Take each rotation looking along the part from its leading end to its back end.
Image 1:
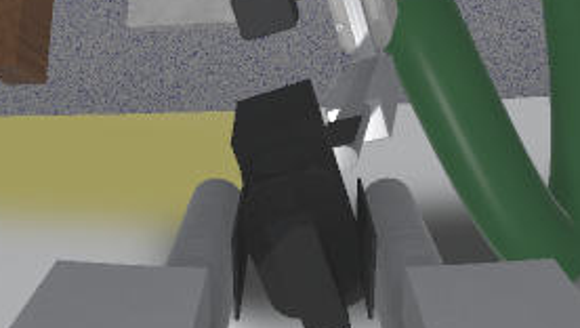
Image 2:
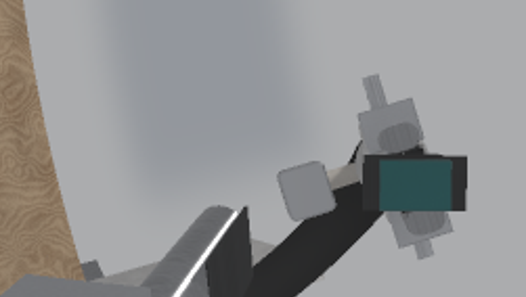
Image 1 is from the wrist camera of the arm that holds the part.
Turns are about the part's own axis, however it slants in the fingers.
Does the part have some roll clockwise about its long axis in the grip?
yes
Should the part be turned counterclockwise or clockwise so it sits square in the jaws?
counterclockwise
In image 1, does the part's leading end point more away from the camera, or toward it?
away
